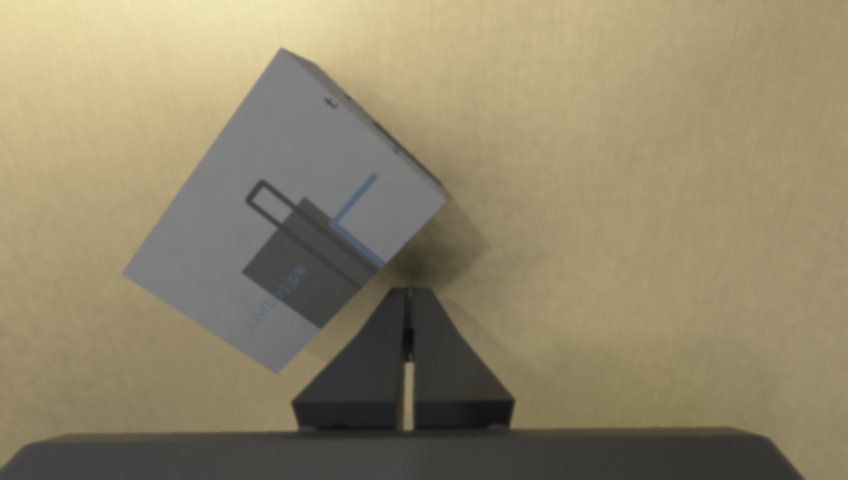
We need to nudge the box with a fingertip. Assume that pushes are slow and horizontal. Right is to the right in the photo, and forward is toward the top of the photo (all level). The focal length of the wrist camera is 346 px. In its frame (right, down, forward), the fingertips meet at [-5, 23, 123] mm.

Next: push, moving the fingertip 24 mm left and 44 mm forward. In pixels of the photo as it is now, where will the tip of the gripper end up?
[332, 179]

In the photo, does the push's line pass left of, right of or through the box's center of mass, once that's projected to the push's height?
Right of it

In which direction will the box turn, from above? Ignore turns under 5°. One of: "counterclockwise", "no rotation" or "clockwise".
counterclockwise
